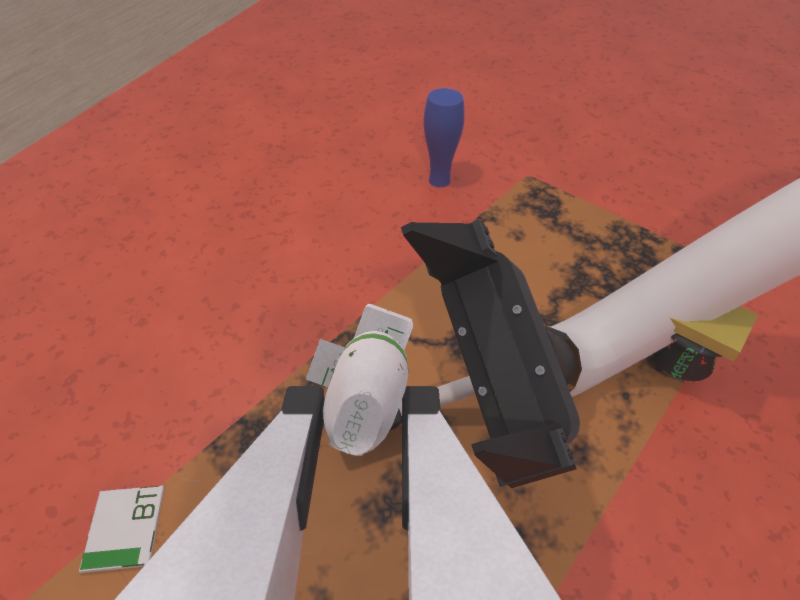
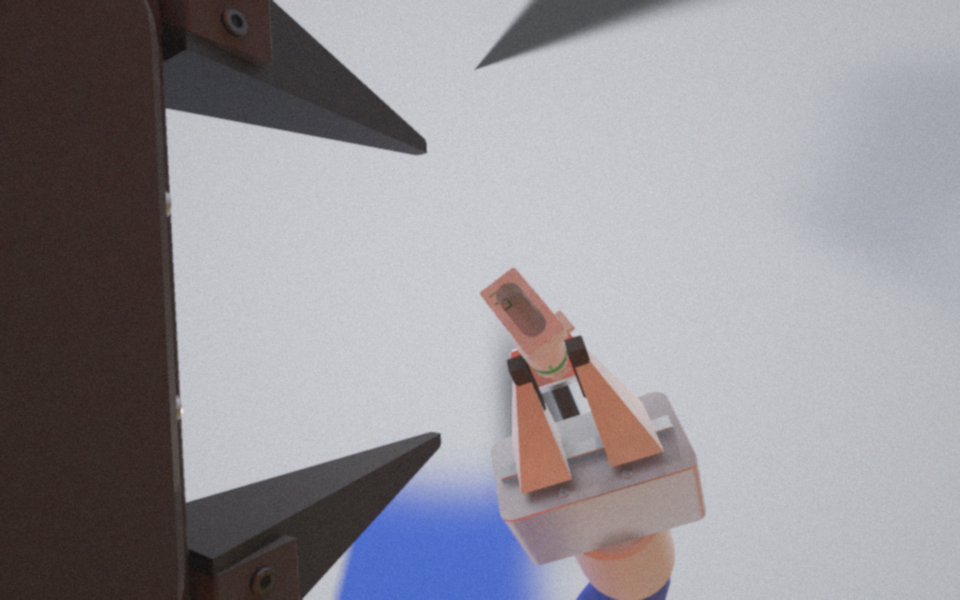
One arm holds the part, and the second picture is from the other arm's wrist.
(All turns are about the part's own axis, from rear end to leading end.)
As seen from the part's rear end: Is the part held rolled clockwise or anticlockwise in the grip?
clockwise
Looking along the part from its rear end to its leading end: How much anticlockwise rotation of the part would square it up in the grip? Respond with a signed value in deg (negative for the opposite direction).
20
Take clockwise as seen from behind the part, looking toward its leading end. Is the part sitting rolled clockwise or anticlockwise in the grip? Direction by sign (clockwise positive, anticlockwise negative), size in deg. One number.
20
